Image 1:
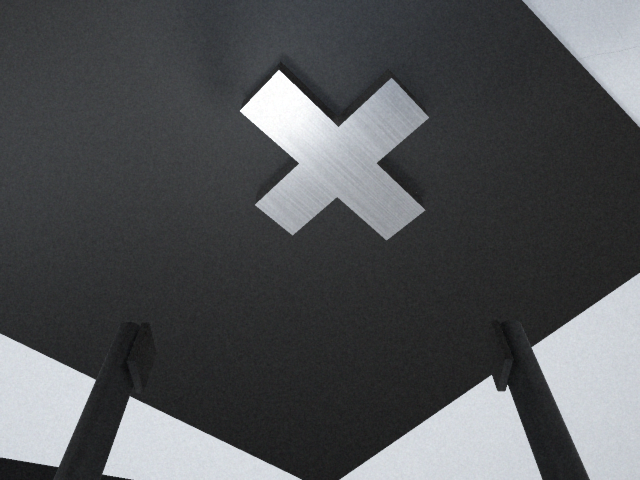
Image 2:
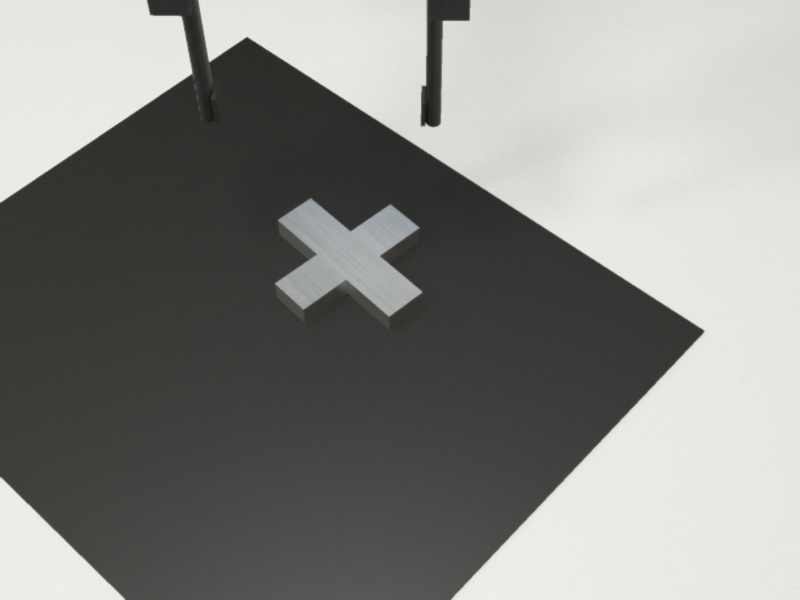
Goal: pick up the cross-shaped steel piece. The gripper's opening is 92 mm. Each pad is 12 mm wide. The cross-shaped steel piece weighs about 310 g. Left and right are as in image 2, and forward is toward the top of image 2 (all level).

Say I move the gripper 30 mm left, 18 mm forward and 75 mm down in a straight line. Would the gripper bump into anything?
No
